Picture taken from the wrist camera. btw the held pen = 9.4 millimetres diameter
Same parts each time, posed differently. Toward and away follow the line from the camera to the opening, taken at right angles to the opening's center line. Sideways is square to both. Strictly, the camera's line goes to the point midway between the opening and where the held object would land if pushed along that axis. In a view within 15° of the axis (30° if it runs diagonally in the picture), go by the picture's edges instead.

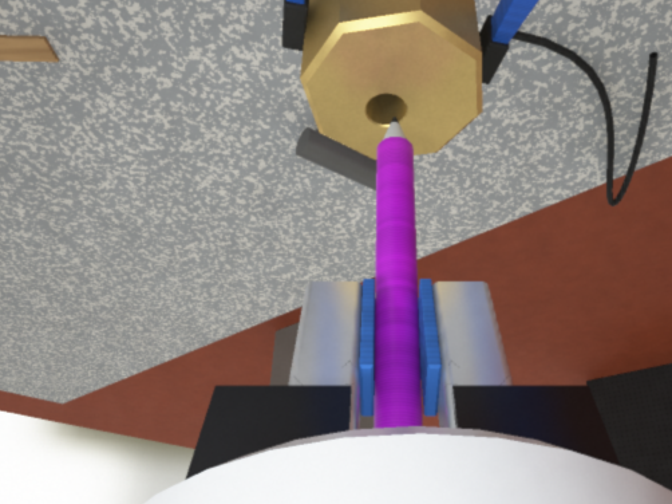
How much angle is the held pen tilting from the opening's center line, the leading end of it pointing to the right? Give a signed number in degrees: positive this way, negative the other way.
0.1

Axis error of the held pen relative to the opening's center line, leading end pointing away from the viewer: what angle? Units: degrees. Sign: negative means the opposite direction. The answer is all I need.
0.0

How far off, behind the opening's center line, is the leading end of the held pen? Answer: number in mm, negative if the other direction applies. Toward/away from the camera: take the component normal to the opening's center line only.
2

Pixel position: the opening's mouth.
x=386, y=110

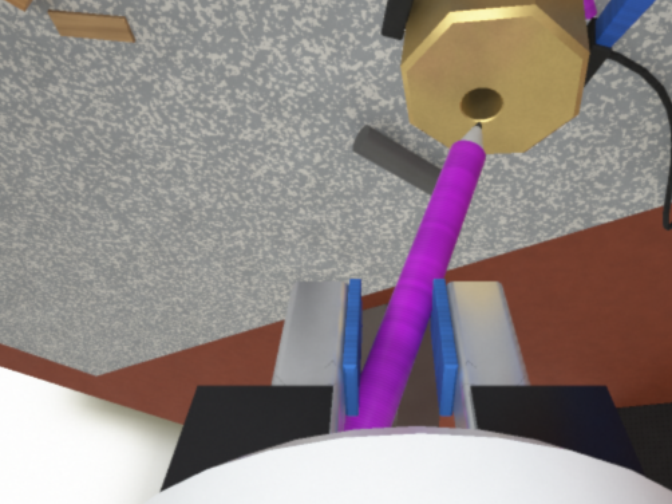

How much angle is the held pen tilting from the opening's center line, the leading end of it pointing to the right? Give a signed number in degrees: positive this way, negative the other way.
13.8

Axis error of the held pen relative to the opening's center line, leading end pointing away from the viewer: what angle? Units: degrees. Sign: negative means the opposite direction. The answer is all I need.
-0.4

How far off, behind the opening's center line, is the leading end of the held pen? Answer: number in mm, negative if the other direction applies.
2

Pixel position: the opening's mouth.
x=481, y=105

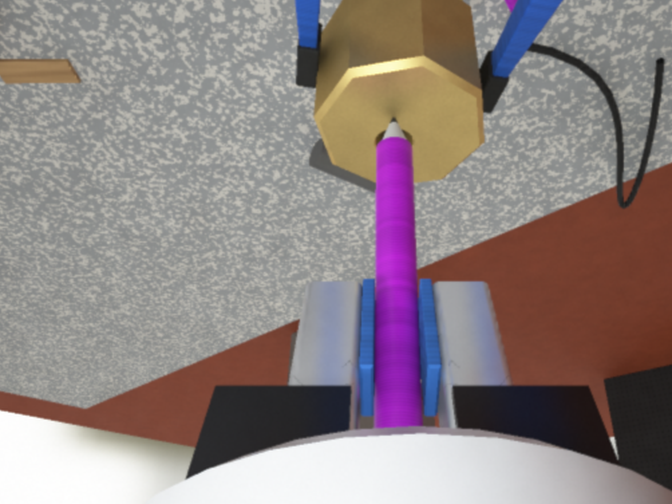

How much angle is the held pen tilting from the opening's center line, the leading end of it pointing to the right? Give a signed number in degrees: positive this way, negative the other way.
0.0

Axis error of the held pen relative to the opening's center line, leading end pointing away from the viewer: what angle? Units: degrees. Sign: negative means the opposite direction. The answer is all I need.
0.0

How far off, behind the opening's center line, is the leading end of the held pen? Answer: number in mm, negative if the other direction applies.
-9

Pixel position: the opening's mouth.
x=394, y=143

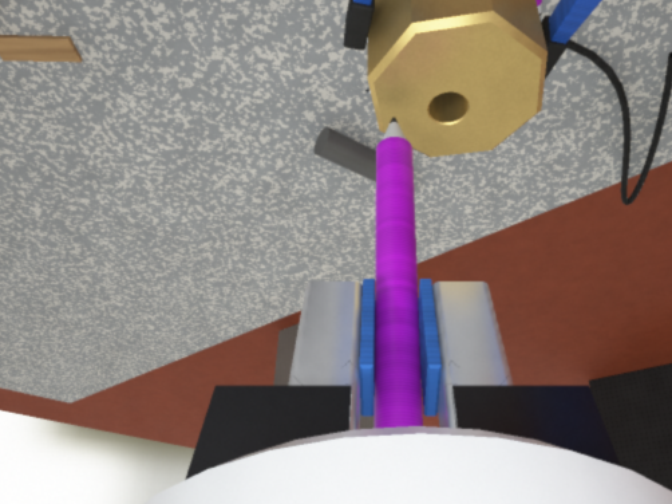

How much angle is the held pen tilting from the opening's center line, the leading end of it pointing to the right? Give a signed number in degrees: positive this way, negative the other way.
0.0

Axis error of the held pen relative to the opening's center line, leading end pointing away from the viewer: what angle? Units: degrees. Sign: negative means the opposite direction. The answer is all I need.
0.0

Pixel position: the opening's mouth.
x=448, y=108

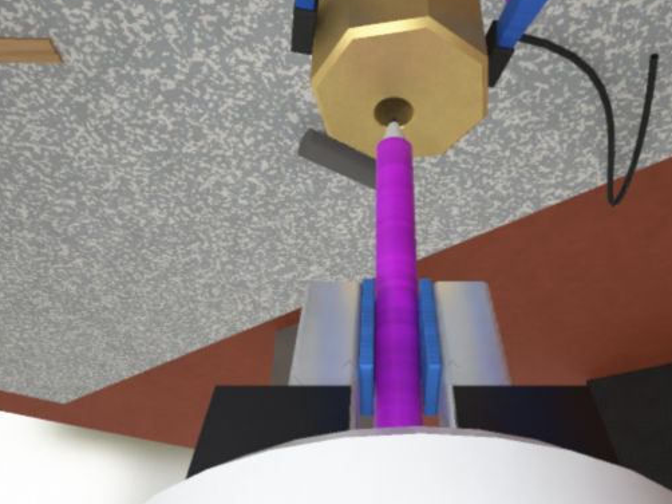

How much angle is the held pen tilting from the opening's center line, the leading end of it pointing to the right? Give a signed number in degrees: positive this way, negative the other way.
0.0

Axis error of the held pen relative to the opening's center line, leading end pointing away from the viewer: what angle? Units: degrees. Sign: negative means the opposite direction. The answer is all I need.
0.0

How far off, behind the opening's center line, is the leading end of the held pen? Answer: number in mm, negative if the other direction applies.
0

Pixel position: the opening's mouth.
x=393, y=113

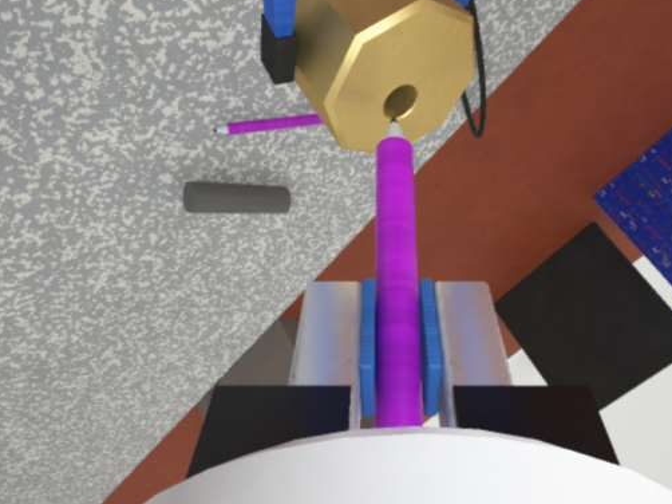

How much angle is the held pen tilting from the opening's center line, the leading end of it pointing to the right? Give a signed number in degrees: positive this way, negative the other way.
25.0

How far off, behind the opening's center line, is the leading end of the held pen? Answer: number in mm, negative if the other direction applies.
-4

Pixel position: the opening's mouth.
x=400, y=102

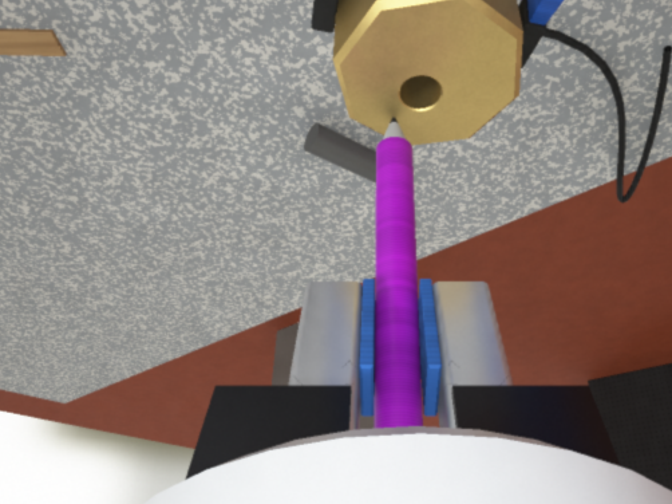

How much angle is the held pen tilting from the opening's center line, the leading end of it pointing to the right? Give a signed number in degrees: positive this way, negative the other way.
0.0

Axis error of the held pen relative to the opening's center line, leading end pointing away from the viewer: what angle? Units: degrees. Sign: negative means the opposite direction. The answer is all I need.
0.0

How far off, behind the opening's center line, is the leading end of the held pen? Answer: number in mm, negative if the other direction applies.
8

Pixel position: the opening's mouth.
x=420, y=93

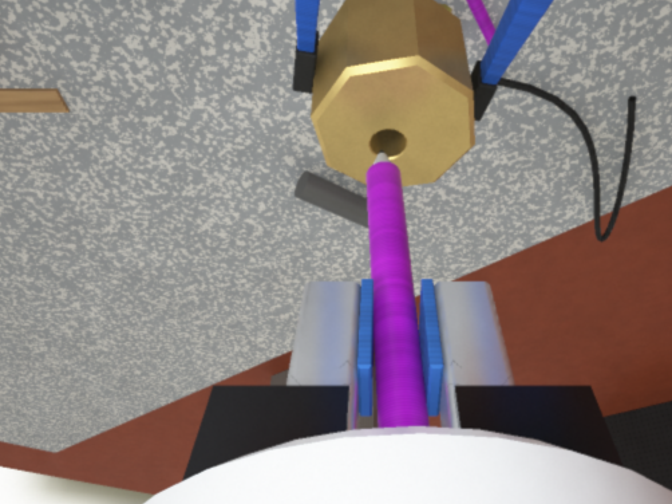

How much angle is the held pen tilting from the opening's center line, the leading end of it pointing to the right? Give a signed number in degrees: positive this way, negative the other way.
-1.8

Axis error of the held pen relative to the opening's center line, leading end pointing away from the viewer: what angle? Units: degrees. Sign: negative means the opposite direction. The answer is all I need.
6.8

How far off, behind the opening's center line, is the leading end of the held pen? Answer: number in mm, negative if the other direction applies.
-2

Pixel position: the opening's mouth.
x=388, y=144
